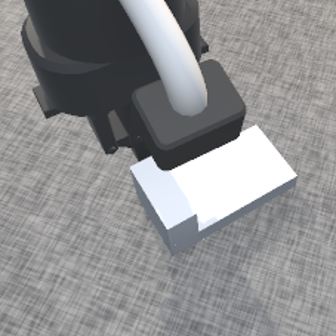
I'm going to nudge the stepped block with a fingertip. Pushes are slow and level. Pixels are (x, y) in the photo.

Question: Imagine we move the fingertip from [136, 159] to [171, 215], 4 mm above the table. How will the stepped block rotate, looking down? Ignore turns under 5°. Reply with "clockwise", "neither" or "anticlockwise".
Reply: anticlockwise
